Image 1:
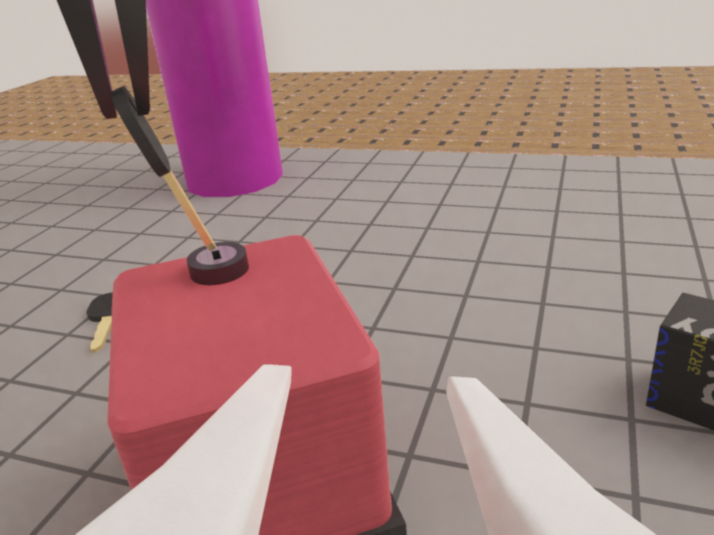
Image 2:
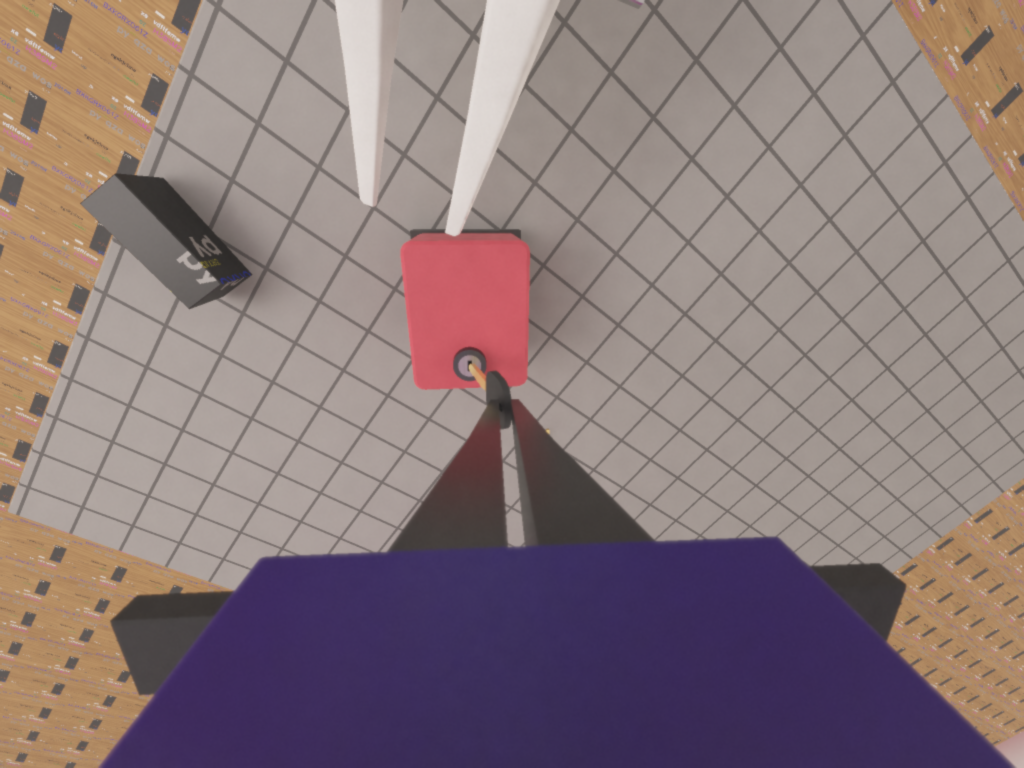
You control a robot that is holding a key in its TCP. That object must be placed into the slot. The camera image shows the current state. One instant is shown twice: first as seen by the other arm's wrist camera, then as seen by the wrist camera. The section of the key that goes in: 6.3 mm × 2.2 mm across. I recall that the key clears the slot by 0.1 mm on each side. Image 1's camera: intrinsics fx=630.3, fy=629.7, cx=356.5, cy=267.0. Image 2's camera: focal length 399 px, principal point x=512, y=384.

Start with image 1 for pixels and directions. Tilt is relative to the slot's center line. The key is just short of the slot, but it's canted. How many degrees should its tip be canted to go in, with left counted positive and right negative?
+17°
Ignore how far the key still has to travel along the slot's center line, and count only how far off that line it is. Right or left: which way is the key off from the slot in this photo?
It's off to the left.
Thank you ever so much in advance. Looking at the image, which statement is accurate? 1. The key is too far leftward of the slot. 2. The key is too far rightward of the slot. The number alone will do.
1
